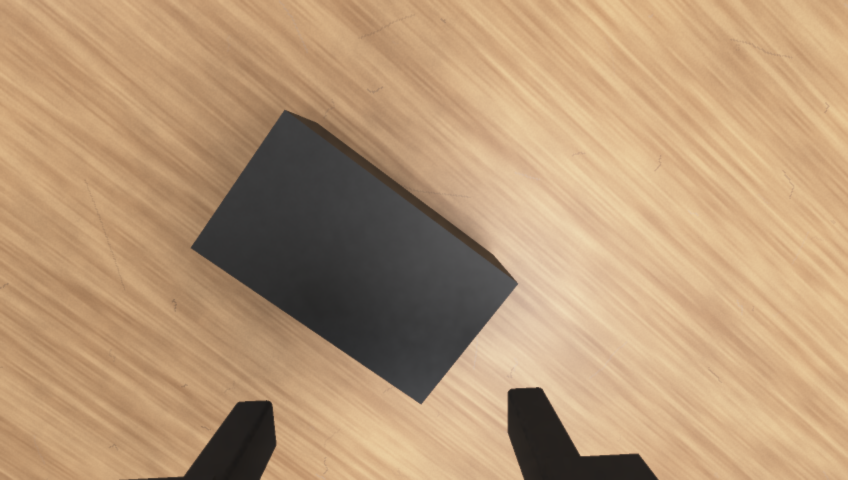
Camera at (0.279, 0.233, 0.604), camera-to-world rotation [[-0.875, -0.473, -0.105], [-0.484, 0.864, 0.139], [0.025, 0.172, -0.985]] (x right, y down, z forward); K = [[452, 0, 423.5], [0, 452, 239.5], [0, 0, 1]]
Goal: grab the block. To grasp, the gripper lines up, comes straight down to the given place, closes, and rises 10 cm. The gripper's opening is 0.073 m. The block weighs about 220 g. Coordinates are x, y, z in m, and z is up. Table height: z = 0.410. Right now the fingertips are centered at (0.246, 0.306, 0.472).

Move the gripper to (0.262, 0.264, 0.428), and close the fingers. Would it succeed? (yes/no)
no

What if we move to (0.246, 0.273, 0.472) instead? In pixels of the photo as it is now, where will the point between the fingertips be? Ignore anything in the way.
(441, 331)
